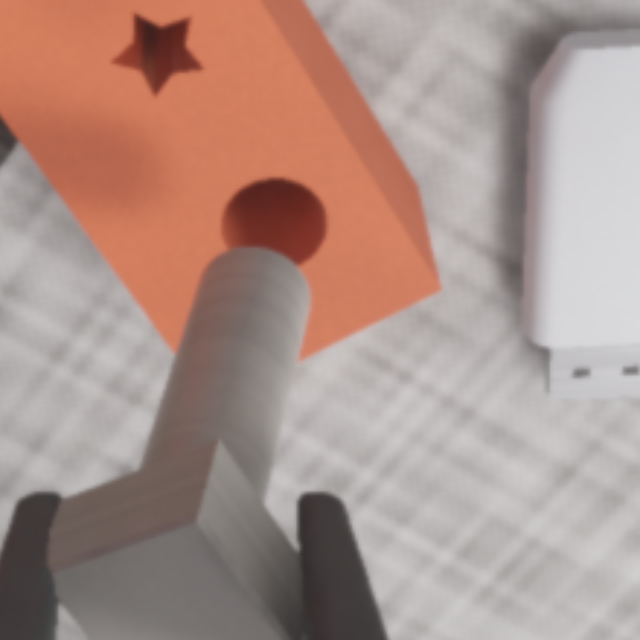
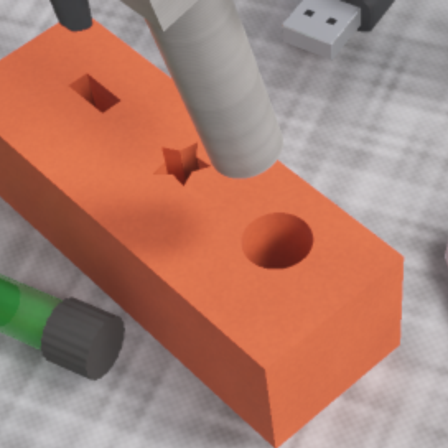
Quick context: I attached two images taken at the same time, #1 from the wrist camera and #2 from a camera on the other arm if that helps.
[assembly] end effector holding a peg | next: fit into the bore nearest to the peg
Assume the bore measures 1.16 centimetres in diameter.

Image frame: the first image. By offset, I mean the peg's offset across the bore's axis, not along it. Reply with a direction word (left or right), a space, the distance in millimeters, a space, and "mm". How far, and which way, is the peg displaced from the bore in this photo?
left 3 mm

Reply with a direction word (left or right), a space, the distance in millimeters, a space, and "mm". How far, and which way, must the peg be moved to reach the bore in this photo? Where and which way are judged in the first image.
right 3 mm

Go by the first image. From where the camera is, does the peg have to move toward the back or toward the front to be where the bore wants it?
back

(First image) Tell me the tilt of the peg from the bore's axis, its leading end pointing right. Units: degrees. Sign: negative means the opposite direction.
11

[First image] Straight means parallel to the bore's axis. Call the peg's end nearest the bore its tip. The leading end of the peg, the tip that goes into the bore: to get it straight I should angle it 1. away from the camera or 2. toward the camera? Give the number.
1

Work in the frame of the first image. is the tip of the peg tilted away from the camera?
no
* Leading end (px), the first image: [253, 295]
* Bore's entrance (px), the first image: [274, 225]
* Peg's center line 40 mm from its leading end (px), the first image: [180, 562]
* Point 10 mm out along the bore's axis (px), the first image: [278, 271]
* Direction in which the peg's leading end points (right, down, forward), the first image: [0.18, -0.55, 0.81]
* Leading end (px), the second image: [245, 147]
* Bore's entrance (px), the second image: [277, 240]
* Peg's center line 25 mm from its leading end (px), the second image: [197, 29]
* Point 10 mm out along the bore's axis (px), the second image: [273, 199]
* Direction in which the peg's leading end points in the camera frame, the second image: [0.23, 0.43, 0.87]
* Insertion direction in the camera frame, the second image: [0.07, 0.52, 0.85]
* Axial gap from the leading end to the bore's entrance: 19 mm
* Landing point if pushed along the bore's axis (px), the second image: [256, 231]
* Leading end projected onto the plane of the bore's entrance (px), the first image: [247, 203]

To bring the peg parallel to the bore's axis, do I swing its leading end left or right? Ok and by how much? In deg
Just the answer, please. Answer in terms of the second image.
Left, 10°

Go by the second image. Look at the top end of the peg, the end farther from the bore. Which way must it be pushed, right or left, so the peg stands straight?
Right

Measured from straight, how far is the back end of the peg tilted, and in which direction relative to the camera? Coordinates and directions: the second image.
4°, toward the camera

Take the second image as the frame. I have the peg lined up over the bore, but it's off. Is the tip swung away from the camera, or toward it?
Away from the camera.
